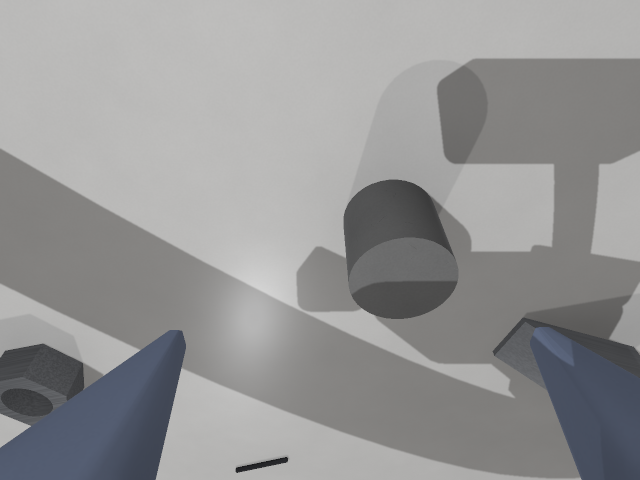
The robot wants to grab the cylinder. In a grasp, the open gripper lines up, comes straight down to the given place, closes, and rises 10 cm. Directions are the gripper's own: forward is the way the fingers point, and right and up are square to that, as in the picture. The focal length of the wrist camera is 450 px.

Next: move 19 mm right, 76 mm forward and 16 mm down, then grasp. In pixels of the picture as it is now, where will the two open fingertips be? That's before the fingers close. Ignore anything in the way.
[282, 219] and [496, 217]

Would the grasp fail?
No
